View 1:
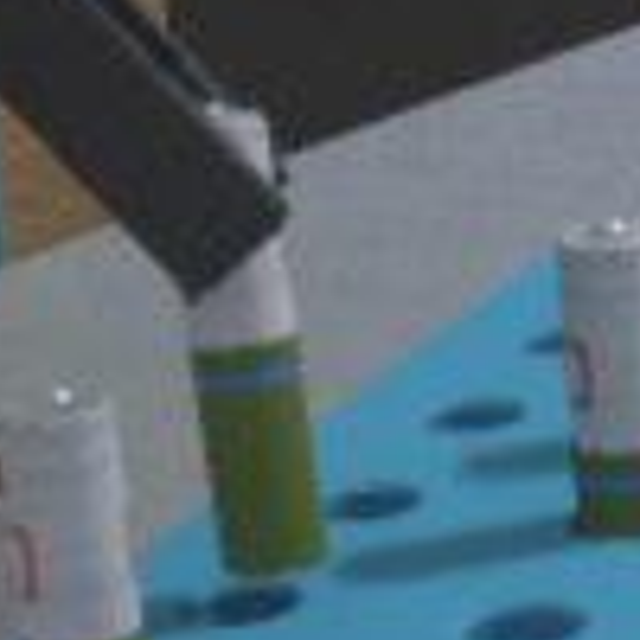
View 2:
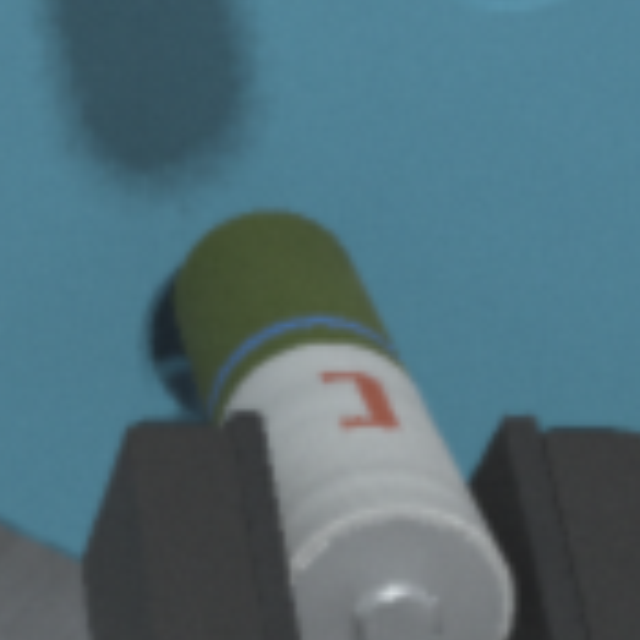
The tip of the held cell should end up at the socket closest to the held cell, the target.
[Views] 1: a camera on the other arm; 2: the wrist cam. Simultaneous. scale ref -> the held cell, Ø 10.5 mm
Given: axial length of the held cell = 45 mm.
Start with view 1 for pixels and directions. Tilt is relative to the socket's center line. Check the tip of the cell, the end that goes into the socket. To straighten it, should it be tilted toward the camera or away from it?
Away from it
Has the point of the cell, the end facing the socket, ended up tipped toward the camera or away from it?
Toward the camera
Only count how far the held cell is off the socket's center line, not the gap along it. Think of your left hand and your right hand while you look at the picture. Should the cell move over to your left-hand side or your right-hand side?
It should move over to the left-hand side.
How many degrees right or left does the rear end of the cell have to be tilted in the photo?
2° right.
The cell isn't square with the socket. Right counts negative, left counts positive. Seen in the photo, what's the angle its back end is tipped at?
2°
